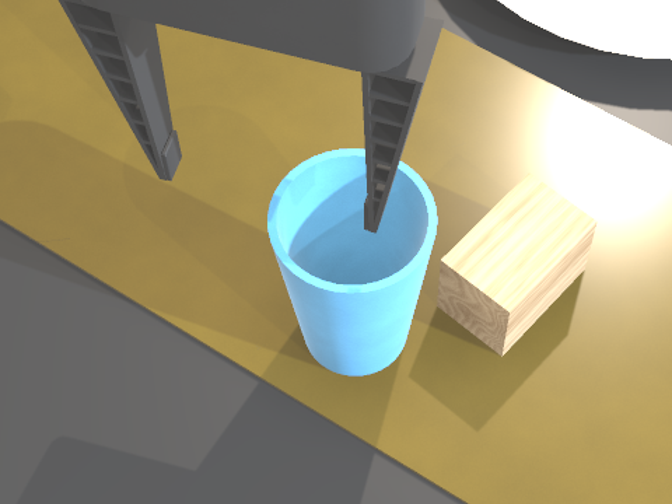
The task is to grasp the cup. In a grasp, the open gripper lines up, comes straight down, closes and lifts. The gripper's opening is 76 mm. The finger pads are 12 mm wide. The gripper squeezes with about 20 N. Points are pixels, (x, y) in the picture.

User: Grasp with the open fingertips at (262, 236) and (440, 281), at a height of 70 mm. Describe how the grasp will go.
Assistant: It's held firmly, and lifts cleanly.
